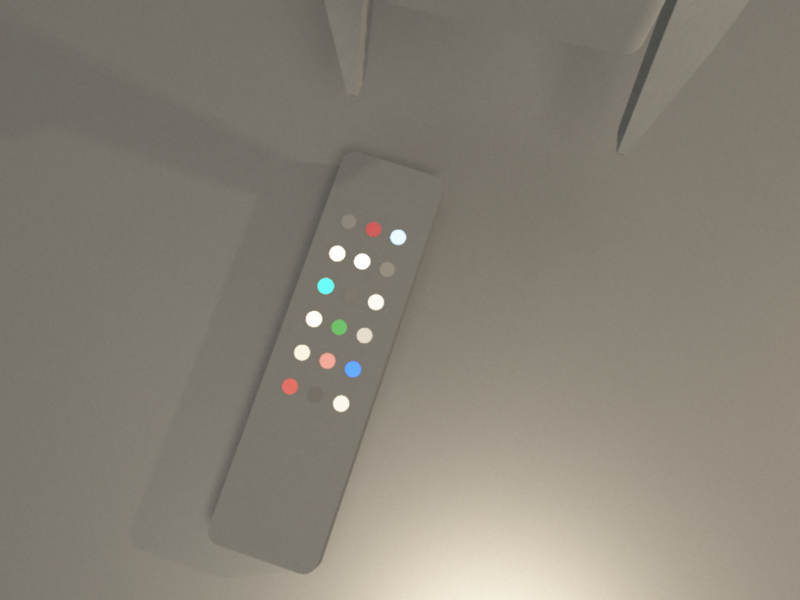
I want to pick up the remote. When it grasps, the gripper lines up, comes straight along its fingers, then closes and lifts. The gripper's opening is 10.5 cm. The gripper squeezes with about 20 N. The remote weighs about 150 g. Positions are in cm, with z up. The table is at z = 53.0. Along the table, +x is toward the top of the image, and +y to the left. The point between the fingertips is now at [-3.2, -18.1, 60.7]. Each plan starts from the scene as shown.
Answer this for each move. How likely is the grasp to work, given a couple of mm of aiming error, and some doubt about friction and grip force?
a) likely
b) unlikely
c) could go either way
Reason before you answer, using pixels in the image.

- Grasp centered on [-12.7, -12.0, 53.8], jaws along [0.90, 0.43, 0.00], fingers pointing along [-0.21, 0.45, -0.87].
Open fingertips: [298, 270] and [393, 477]
Their height above the table: 0.8 cm
Way in: a finger hits the remote at [321, 248].
Answer: b

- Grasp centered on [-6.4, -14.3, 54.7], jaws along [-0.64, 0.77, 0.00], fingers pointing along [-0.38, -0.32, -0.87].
Open fingertips: [305, 305] and [480, 165]
Their height above the table: 1.7 cm
Way in: a finger hits the remote at [294, 292].
Answer: b

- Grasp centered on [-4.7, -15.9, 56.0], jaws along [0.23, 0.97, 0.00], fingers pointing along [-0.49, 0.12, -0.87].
Open fingertips: [318, 164] and [545, 214]
Their height above the table: 3.0 cm
Way in: clear.
Between the pads: nothing. They close 0.7 cm short of it.
Answer: b
